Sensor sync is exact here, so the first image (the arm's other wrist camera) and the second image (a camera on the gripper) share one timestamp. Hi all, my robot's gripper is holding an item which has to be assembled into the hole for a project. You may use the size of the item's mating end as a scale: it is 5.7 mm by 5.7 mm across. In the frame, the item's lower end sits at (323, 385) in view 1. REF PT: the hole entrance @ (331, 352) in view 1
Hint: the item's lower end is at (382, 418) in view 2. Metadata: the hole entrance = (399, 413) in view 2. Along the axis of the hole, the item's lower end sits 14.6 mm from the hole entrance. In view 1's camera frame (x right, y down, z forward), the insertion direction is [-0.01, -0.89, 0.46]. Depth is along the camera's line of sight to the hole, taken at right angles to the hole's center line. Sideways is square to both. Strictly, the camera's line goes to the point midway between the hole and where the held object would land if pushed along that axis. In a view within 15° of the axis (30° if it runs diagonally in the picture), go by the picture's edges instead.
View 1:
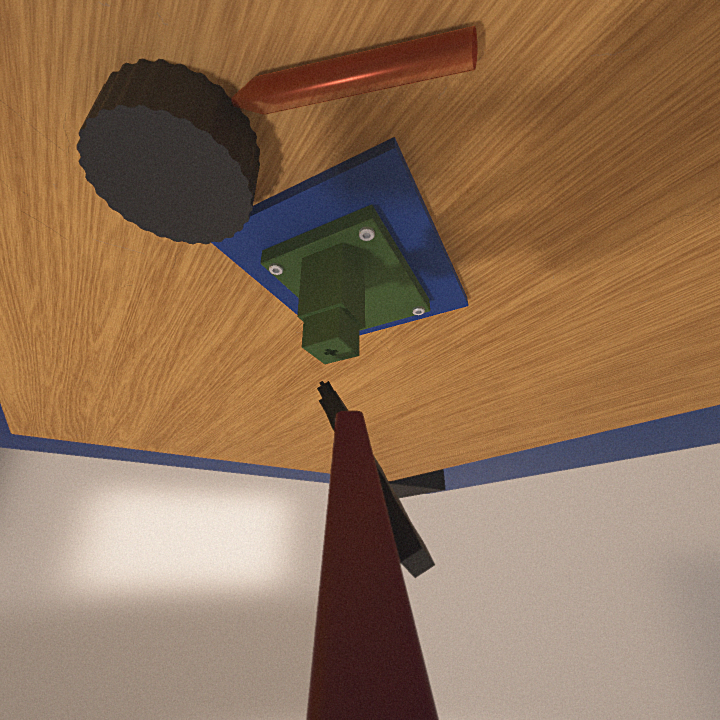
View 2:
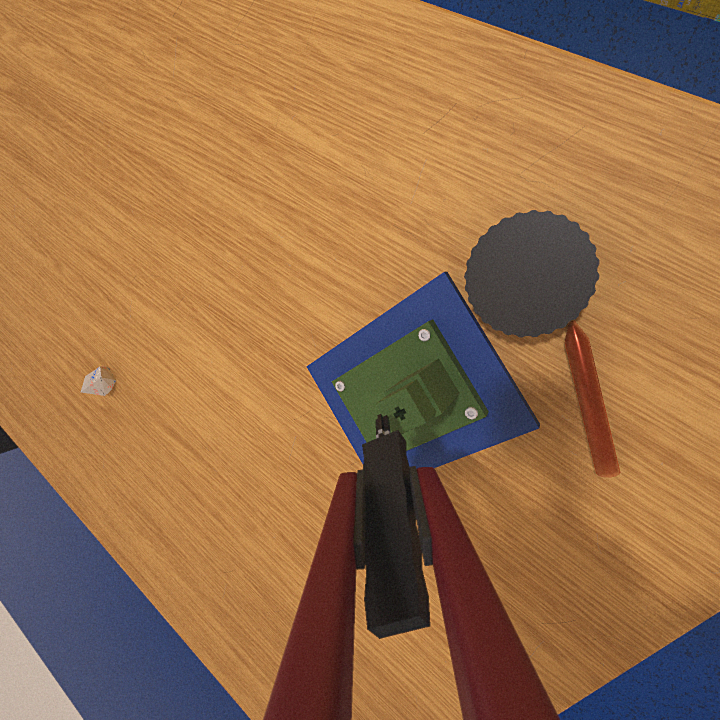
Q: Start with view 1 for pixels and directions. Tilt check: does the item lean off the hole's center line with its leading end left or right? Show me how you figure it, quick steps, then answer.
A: Leading end at (323, 385)
50 mm back along its center line: (373, 479)
If it were straight, that would be at (318, 514)
The difference has a component of 51.5 px right
At about 2.96 px/mm, that's 51.5 / 2.96 = 17.4 mm
Its tail end leans asin(17.4 / 50) = 20° that way, so its leading end points left
=> Left
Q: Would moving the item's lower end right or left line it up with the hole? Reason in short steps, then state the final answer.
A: Leading end at (323, 385), hole at (331, 352)
Gap along the axis ≈ 14.6 mm
Pushed straight in, it lands at (324, 354)
Its miss has a component of 6.2 px left
Scale that way ≈ 2.33 px/mm
Offset = 6.2 / 2.33 = 2.7 mm
=> Right
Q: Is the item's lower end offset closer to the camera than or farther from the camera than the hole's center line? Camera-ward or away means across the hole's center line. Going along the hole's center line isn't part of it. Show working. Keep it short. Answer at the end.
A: View 1: leading end at (323, 385), hole at (331, 352)
View 2: leading end at (382, 418), hole at (399, 413)
Let g be the gap along the axis, d the offset away from view 1's camera, and s the offset to the right in view 1
s ≈ -2.7 mm
In view 1 it looks 13.9 mm out along the axis: 0.88 g + 0.47 d = 13.9
In view 2 it looks -3.4 mm across the axis (down is positive): -0.72 d + 0.7 s = -3.4
Solving: g = 14.7 mm, d = 2.1 mm
=> Farther
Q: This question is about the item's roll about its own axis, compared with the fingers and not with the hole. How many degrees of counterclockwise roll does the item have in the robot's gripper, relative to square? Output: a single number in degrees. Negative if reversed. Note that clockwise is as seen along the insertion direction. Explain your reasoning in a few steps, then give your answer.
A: Across its leading end, its midline runs from (317, 389) to (329, 382)
Square in the fingers, that would run from (317, 387) to (330, 384)
So it's rolled about 24° counterclockwise
=> 24
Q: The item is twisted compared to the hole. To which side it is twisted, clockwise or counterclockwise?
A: Clockwise
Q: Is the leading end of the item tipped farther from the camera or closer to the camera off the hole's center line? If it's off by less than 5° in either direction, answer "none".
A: Farther
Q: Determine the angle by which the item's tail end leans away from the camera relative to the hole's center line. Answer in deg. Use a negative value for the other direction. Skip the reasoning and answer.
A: -28
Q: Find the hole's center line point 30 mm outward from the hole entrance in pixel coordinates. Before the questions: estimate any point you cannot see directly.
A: (328, 419)
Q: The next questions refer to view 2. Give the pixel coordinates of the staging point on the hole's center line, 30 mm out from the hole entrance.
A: (370, 439)
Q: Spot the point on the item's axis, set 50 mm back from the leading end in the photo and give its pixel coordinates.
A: (390, 526)
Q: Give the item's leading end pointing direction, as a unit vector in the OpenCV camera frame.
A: [-0.01, -0.56, 0.83]
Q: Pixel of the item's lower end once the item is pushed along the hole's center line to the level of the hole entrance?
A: (395, 407)
